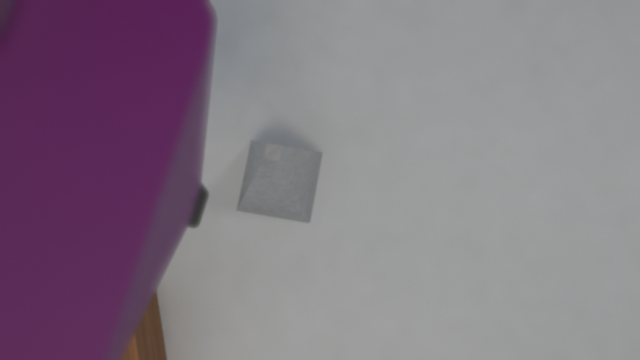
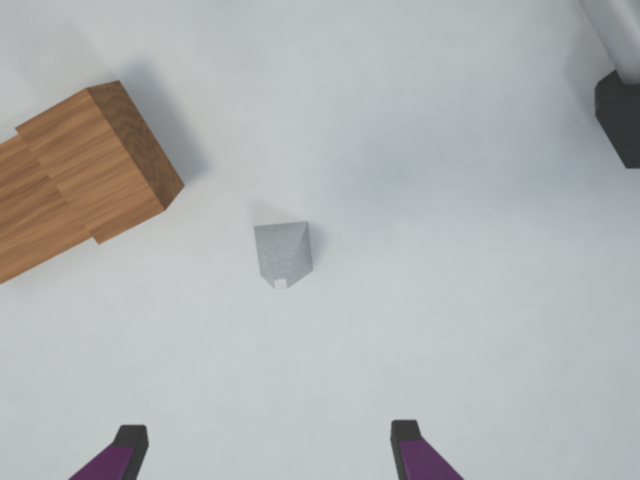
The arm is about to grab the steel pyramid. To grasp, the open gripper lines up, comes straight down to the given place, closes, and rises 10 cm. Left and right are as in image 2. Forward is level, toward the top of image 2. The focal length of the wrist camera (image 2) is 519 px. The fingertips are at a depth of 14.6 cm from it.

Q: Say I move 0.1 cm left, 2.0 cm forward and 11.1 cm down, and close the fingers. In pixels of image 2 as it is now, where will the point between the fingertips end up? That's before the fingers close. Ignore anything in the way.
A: [279, 229]

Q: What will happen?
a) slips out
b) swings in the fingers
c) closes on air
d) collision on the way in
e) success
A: c

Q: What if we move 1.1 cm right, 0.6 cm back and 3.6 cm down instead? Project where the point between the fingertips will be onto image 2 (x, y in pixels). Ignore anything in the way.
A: [309, 374]

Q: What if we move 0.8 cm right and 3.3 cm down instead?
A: [300, 362]

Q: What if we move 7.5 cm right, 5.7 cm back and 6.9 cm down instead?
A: [450, 421]

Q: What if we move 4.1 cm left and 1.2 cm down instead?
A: [136, 407]
